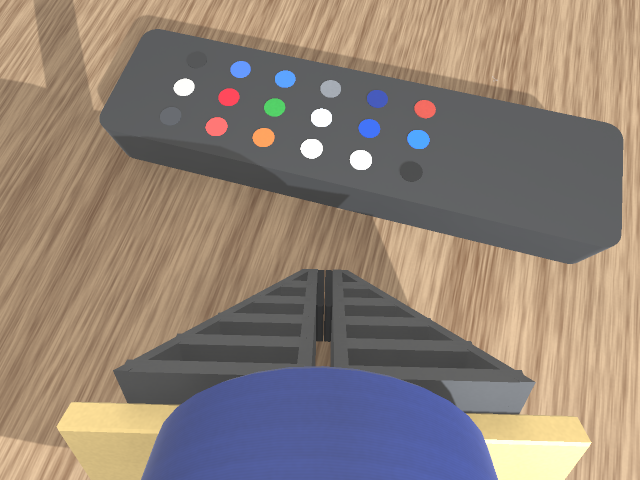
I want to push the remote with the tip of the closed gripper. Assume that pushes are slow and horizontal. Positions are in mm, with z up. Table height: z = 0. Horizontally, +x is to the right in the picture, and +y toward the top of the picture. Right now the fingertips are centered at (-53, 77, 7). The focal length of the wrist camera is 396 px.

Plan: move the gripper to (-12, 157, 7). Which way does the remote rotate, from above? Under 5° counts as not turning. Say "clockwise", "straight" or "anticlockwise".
anticlockwise

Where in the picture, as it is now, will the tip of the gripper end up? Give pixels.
(431, 76)

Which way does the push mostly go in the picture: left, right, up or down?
up

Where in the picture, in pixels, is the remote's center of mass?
(355, 141)

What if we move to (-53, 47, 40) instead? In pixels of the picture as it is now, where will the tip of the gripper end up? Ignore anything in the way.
(326, 395)
